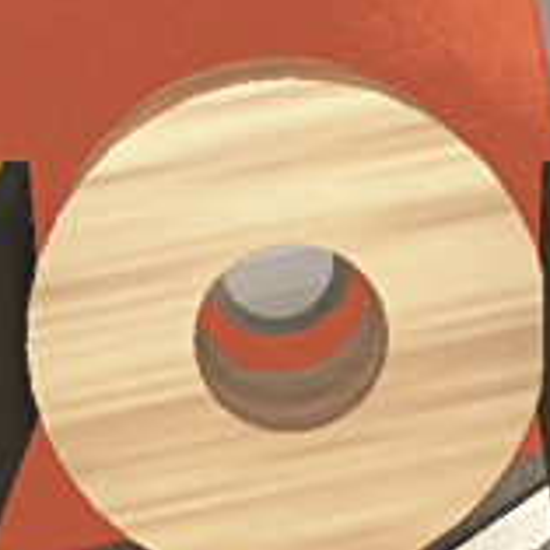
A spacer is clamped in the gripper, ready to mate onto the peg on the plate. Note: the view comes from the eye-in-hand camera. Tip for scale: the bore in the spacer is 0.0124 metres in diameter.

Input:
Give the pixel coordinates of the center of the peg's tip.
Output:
(276, 263)
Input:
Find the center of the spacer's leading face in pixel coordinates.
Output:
(280, 287)
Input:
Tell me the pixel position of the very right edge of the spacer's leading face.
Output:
(509, 282)
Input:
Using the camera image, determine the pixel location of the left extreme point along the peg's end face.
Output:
(221, 264)
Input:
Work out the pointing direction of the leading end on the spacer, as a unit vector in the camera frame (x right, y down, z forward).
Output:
[-0.10, -0.17, 0.98]
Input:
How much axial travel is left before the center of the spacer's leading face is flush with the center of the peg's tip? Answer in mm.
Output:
Hard to tell when looking along the axis: probably 0 to 13 mm. A side view would settle it.
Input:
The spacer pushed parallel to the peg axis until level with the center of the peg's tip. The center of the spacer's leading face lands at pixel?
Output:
(276, 266)
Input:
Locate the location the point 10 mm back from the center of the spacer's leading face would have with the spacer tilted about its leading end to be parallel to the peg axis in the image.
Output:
(287, 320)
